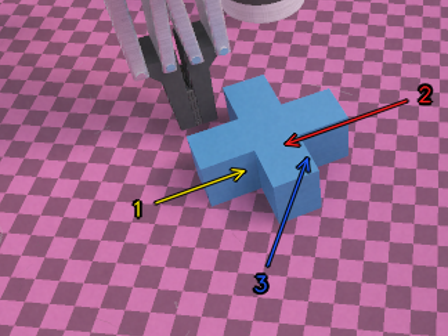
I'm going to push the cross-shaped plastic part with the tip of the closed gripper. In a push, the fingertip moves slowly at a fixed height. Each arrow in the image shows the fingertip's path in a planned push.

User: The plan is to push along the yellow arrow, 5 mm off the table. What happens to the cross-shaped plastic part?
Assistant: It slides along with almost no turn.
